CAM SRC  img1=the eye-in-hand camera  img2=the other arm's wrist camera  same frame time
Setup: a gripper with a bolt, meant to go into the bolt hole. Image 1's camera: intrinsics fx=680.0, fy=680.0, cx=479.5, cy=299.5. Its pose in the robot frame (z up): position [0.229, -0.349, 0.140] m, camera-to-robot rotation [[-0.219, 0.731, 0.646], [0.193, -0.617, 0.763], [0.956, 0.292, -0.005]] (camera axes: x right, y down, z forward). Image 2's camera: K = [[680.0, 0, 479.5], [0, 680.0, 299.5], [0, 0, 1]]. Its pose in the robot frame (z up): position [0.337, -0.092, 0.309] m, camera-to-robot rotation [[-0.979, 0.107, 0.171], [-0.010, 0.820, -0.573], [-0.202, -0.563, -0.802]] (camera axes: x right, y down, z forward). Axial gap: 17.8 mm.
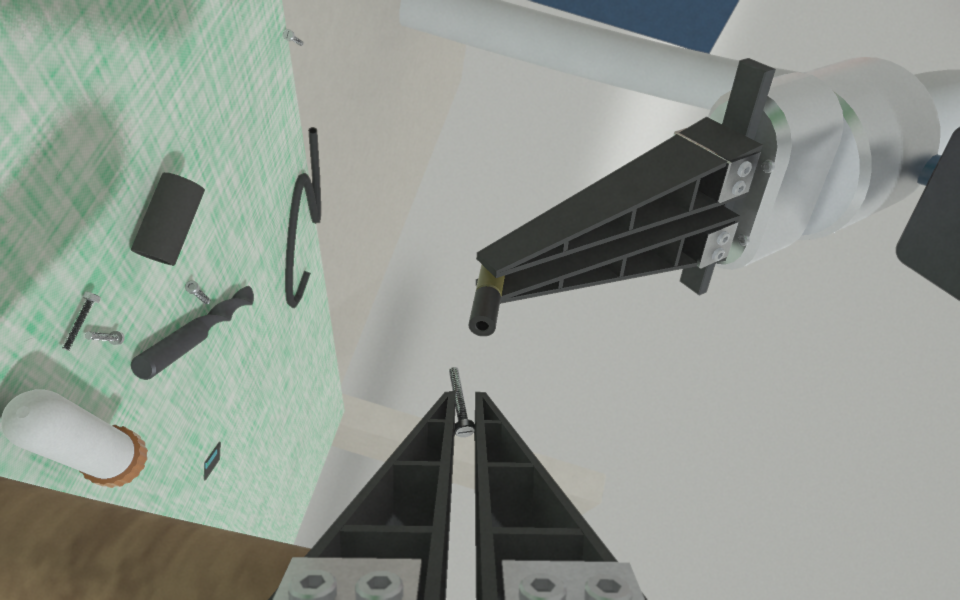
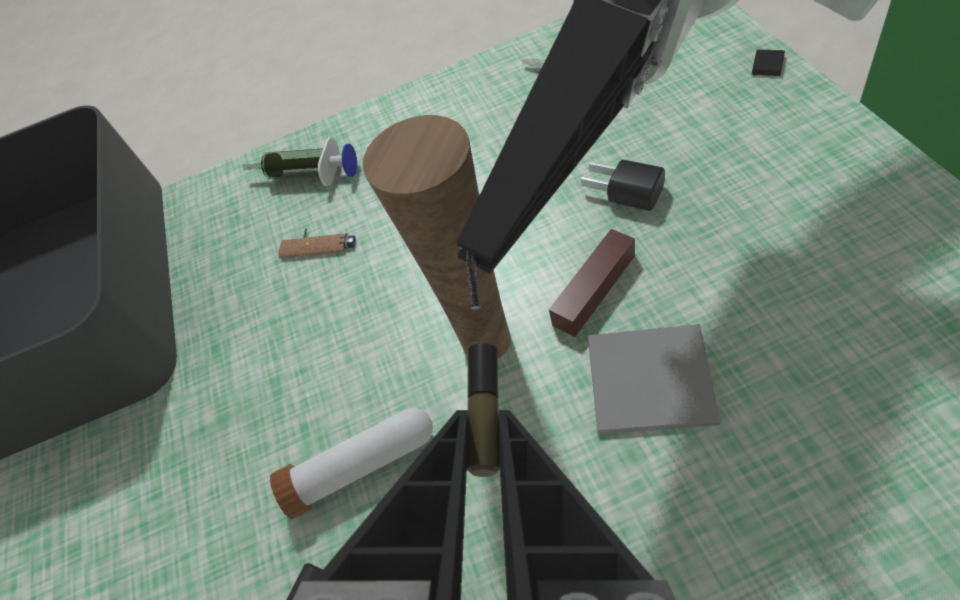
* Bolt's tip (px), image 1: [453, 369]
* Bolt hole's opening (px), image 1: [482, 326]
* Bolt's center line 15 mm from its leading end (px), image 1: [461, 411]
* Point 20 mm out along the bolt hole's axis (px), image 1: [473, 372]
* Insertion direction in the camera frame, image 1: [0.13, -0.63, 0.76]
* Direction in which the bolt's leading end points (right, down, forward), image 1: [-0.17, -0.71, 0.69]
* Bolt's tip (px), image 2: [475, 308]
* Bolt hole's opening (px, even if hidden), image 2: [482, 350]
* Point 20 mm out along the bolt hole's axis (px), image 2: [482, 291]
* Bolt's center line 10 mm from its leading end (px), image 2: [472, 277]
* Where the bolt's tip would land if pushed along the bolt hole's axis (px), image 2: [475, 359]
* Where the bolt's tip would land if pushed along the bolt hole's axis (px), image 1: [462, 329]
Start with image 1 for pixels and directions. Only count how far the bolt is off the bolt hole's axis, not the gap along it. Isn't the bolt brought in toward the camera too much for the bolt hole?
No
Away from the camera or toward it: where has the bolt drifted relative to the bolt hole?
Away from it
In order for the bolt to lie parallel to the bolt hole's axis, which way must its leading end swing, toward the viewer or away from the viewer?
Away
